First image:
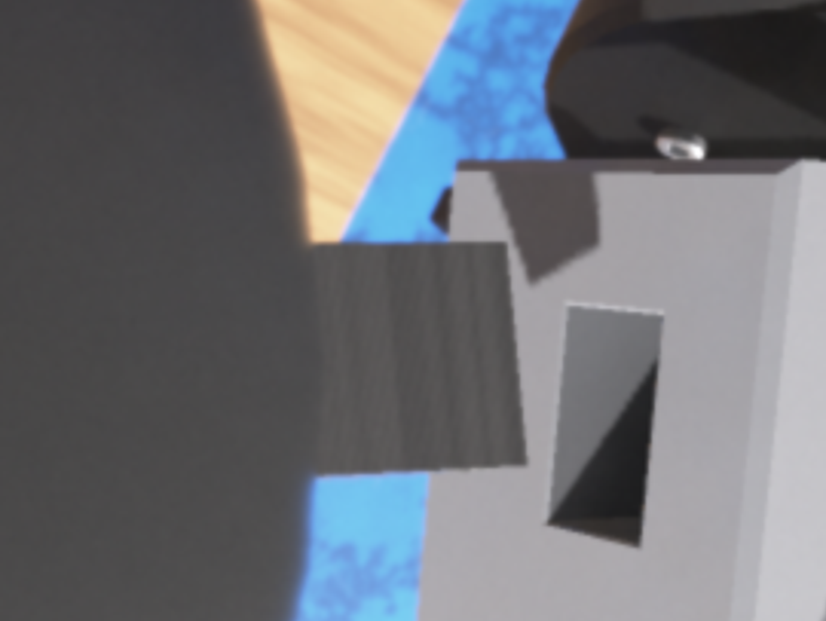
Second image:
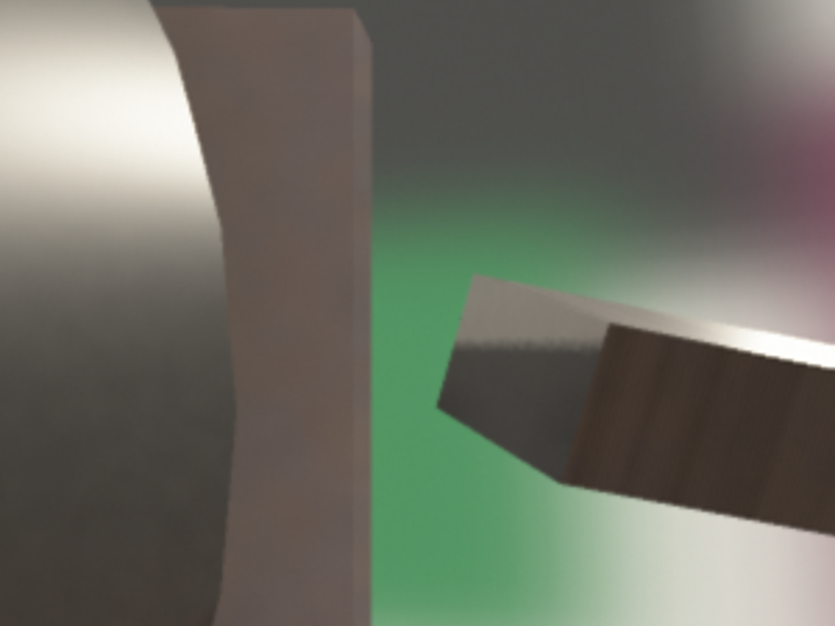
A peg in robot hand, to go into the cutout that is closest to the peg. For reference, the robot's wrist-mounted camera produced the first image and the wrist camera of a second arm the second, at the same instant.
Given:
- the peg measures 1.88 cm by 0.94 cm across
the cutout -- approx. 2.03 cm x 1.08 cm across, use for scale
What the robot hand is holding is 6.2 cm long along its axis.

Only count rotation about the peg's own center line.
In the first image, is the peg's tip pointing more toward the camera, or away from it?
away

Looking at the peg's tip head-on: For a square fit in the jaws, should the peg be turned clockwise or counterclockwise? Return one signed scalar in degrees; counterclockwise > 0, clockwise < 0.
6

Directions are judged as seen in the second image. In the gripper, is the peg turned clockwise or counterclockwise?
clockwise
